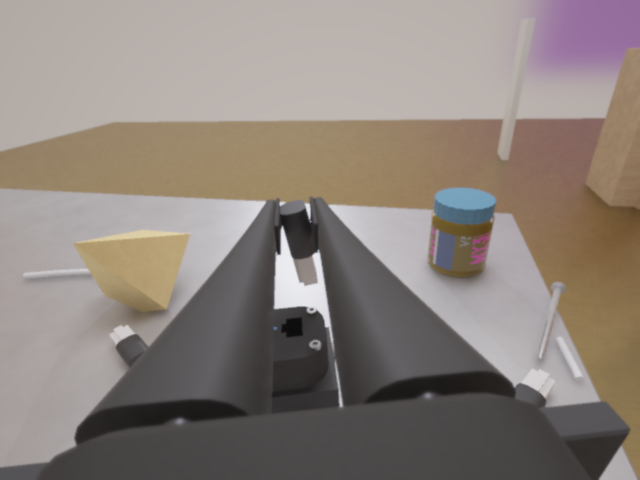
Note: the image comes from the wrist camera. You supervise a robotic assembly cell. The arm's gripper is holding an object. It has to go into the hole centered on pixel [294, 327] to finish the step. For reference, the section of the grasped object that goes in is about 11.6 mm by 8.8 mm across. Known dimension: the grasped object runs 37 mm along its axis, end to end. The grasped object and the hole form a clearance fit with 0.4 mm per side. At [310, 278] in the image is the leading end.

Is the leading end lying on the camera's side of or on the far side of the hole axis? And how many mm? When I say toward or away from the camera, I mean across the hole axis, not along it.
far side, 13.4 mm
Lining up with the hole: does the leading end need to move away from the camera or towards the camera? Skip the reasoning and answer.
towards
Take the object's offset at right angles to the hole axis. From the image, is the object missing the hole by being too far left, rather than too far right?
No
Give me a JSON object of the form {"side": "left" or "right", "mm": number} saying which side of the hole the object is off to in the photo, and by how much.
{"side": "right", "mm": 9.9}
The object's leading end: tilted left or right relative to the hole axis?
right
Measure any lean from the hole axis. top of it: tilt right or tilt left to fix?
right
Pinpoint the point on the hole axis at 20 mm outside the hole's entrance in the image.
[289, 291]
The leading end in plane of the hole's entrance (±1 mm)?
no
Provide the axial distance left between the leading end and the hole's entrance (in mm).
16.2 mm
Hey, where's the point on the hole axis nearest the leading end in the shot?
[290, 298]
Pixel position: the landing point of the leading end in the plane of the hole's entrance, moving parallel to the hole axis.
[313, 305]
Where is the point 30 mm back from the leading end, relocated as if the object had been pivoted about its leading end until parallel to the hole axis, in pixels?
[305, 220]
